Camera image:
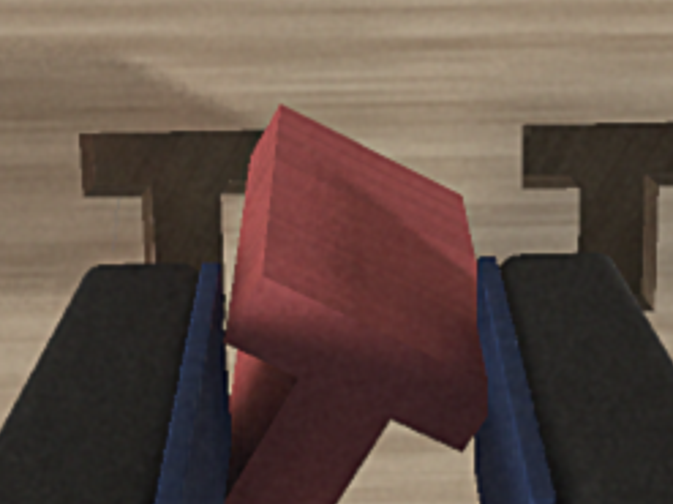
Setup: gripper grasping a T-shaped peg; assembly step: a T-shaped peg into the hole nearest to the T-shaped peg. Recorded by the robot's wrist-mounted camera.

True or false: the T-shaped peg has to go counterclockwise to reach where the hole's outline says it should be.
True.
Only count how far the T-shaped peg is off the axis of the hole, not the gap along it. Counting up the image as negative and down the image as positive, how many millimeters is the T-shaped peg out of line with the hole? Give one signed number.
-2.0 mm
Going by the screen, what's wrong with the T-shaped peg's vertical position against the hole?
It's high
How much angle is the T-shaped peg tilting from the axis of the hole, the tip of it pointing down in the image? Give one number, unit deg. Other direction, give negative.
-11
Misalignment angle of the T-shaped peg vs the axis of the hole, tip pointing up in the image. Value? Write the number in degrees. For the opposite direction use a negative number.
11
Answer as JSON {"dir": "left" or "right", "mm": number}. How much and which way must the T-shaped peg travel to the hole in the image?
{"dir": "left", "mm": 15.7}
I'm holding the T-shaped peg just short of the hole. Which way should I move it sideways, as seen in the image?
Left.
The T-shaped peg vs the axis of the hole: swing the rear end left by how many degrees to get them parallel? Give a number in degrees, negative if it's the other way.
1
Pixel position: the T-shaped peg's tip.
[323, 233]
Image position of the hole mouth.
[182, 227]
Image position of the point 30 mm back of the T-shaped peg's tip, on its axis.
[321, 383]
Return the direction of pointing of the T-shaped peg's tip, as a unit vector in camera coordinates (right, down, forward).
[-0.03, -0.42, 0.91]
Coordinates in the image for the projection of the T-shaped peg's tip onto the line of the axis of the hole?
[168, 252]
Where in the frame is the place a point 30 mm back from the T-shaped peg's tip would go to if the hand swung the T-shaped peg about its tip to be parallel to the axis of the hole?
[314, 317]
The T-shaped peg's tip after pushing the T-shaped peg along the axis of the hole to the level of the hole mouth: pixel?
[326, 209]
